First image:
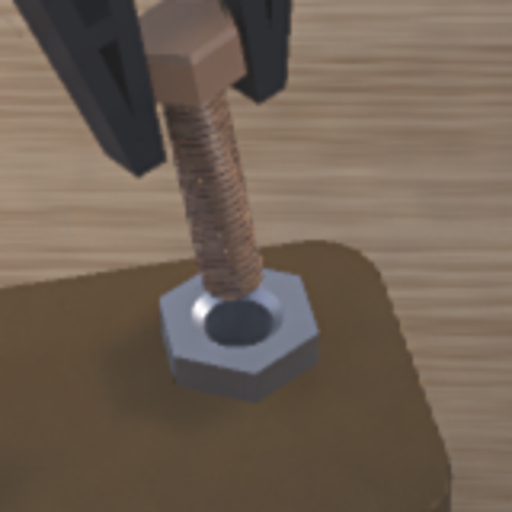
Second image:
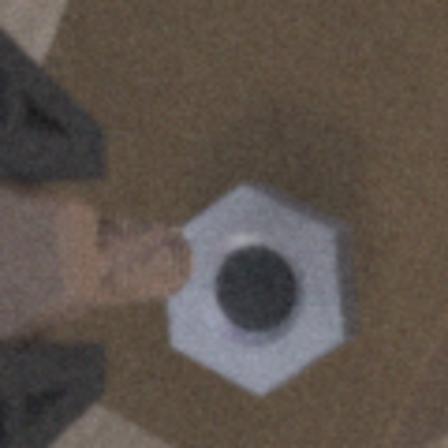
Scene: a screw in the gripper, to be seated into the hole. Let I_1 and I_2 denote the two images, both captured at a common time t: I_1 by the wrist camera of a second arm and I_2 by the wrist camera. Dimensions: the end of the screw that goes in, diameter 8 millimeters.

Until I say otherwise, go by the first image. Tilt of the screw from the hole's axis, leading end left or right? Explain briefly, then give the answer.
Leading end at (233, 280)
30 mm back along its center line: (192, 92)
If it were straight, that would be at (226, 93)
The difference has a component of 33.8 px left
At about 8.54 px/mm, that's 33.8 / 8.54 = 4.0 mm
Its rear end leans asin(4.0 / 30) = 8° that way, so its leading end points right
Final answer: right
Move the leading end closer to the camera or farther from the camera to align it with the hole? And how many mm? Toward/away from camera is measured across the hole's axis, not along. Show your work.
The first image: leading end at (233, 280), hole at (237, 315)
The second image: leading end at (158, 261), hole at (250, 290)
Let g be the gap along the axis, d the offset away from the first image's camera, and s the offset to the right in the first image
s ≈ -0.4 mm
In the first image it looks 4.3 mm out along the axis: 0.72 g + 0.69 d = 4.3
In the second image it looks 8.0 mm out along the axis: 0.38 g - 0.57 d + 0.73 s = 8.0
Solving: g = 12.2 mm, d = -6.4 mm
Final answer: farther, 6.4 mm
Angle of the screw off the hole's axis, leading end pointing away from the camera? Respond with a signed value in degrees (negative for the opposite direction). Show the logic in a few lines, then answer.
If it were straight, the screw would be seen about 47° from end-on
It's seen about 49° from end-on
Its rear end leans 49 - 47 = 2° farther from the camera, so its leading end points closer to the camera
Final answer: -2
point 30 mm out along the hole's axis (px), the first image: (231, 139)
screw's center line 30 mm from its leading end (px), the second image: (43, 261)
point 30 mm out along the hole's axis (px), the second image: (128, 325)
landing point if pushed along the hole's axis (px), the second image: (206, 250)
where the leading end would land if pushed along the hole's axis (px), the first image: (236, 349)
